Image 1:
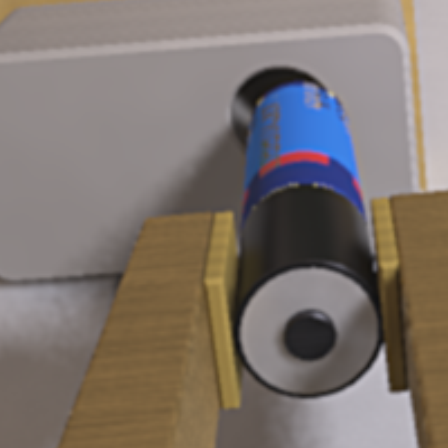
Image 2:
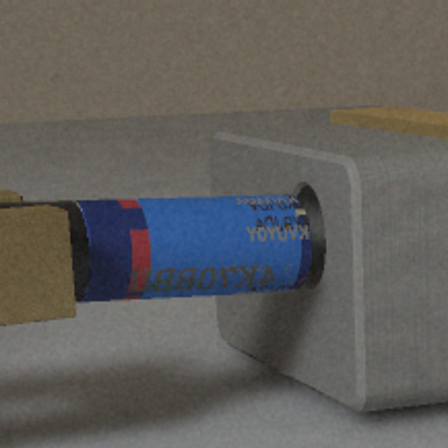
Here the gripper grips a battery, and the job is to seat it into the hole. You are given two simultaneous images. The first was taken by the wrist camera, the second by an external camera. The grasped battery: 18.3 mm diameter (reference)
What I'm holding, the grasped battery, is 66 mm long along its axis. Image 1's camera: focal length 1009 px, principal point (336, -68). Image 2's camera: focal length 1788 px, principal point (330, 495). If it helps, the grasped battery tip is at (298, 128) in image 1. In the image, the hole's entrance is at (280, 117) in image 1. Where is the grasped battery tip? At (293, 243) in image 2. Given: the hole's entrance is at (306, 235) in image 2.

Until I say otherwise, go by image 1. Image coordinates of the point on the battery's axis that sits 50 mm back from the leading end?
(306, 268)

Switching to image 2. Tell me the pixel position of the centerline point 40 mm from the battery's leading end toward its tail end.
(91, 250)

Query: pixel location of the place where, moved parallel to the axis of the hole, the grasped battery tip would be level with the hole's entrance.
(313, 241)

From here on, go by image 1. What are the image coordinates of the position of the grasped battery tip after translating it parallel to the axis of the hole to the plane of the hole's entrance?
(299, 119)

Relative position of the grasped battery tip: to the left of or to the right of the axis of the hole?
right

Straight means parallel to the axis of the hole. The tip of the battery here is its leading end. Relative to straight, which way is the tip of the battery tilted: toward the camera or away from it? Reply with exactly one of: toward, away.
away

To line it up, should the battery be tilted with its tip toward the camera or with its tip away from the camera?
Tilt it 4° with its tip toward the camera.

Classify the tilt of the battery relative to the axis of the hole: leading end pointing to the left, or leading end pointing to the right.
left

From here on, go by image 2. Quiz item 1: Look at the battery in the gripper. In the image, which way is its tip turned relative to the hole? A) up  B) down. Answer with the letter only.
B

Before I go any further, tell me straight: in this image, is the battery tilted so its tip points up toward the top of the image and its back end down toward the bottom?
No

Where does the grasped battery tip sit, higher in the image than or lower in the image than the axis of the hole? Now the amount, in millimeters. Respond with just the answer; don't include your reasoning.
lower, 1.2 mm

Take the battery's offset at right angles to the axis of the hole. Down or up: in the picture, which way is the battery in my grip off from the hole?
down
